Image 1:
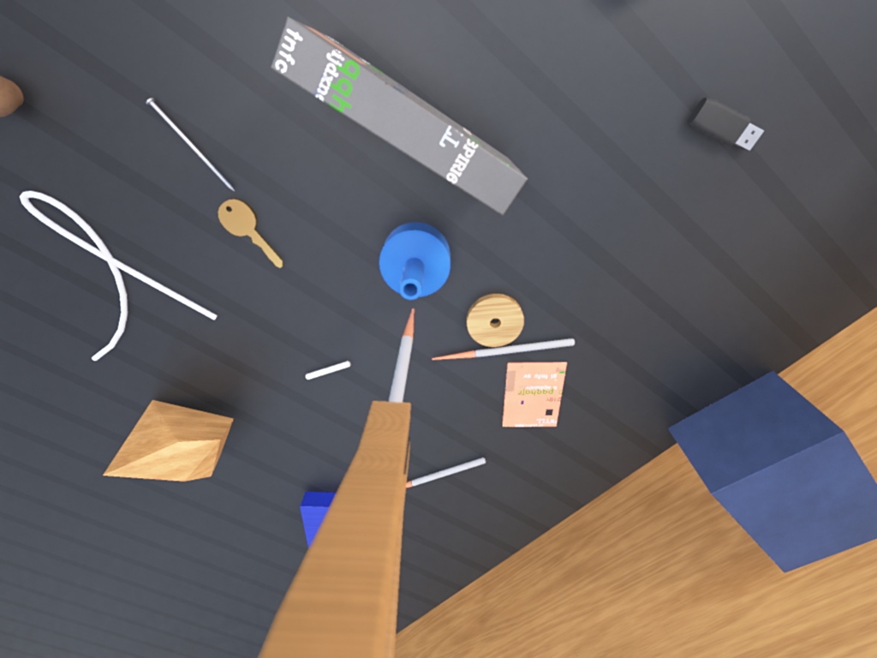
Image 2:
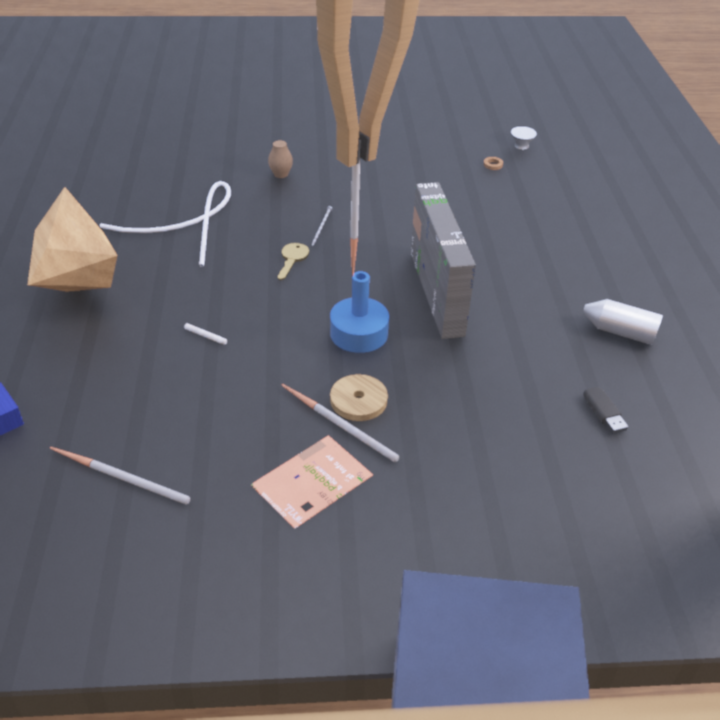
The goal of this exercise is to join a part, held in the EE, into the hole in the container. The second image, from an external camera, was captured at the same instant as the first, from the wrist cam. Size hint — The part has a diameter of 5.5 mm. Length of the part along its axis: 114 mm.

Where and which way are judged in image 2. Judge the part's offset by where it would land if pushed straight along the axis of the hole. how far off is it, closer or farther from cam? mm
closer, 8 mm
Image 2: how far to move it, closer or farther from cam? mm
farther, 8 mm
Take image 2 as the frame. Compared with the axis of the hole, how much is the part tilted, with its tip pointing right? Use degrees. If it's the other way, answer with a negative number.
0
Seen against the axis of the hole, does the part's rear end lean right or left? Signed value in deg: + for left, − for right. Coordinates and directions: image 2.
0
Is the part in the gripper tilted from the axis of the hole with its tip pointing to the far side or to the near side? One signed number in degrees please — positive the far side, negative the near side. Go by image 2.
-1
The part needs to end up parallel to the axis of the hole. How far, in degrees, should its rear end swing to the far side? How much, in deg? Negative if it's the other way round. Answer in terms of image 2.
-1
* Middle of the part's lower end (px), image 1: (413, 309)
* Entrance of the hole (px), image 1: (410, 289)
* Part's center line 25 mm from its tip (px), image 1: (409, 329)
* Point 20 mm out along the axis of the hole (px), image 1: (407, 305)
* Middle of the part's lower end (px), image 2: (352, 276)
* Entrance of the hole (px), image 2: (360, 276)
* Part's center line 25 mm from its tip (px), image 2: (353, 249)
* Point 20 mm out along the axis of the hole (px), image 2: (361, 255)
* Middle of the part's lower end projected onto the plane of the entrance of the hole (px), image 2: (352, 282)
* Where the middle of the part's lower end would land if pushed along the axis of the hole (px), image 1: (413, 304)
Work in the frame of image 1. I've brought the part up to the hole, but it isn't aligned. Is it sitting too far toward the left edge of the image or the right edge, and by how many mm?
The right edge, 3 mm
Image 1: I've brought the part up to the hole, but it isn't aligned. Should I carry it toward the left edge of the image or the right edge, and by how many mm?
The left edge, 3 mm
